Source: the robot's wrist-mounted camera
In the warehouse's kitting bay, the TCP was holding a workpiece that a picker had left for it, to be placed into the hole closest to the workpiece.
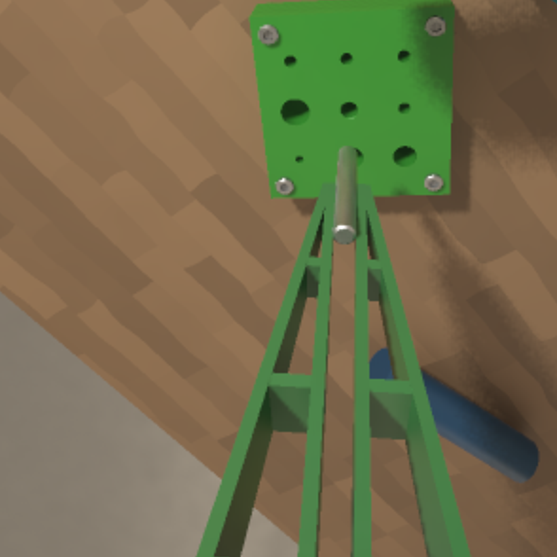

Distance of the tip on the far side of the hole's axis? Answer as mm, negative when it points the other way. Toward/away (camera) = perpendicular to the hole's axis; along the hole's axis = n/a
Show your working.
Tip at x=347, y=153, hole at x=349, y=110
Gap along the axis ≈ 27.1 mm
Pushed straight in, it lands at x=349, y=112
Its miss has a component of 2.2 px to the far side
Scale that way ≈ 2.82 px/mm
Offset = 2.2 / 2.82 = 0.8 mm
Answer: 0.8

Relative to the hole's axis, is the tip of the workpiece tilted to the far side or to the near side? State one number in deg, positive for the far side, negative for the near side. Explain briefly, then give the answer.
If it were straight, the workpiece would be seen about 29° from end-on
It's seen about 28° from end-on
Its back end leans 29 - 28 = 1° to the near side, so its tip points to the far side
Answer: 1

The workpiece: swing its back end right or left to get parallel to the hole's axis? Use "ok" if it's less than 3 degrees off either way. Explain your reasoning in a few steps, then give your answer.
Tip at x=347, y=153
30 mm back along its center line: x=345, y=212
If it were straight, that would be at x=345, y=214
The difference has a component of 0.3 px left
At about 4.23 px/mm, that's 0.3 / 4.23 = 0.1 mm
Its back end leans asin(0.1 / 30) = 0° that way
Answer: ok

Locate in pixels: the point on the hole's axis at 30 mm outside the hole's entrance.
x=347, y=155

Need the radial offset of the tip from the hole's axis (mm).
0.8 mm
